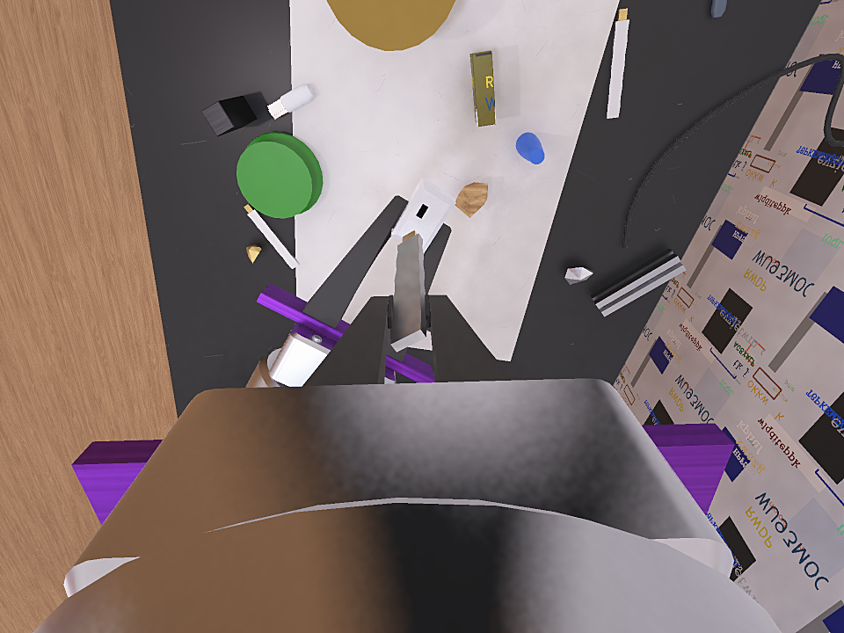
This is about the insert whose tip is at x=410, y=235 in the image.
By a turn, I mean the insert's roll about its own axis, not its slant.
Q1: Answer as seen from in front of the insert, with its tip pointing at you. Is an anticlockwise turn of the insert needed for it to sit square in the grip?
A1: yes
